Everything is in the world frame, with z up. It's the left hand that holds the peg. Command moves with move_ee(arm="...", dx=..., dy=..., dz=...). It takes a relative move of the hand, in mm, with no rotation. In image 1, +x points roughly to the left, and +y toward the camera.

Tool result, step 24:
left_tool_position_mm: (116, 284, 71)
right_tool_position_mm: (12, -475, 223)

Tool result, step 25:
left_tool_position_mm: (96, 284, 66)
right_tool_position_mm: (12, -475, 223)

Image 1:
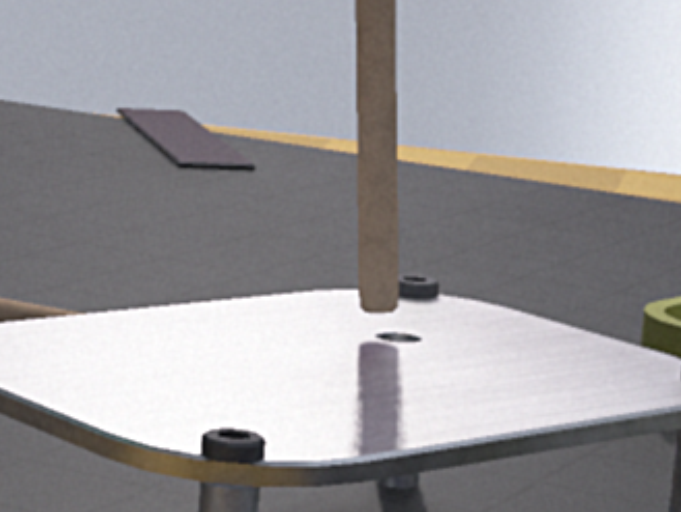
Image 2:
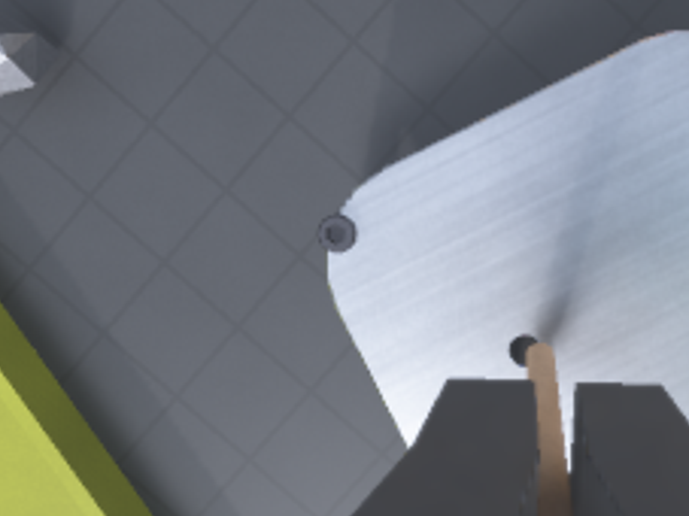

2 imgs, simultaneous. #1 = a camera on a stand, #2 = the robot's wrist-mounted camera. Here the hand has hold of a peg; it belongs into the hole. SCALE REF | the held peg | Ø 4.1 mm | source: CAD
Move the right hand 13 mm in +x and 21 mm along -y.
move_ee(arm="right", dx=13, dy=-21, dz=0)
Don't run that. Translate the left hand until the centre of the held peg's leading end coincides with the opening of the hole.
move_ee(arm="left", dx=-2, dy=-1, dz=-3)
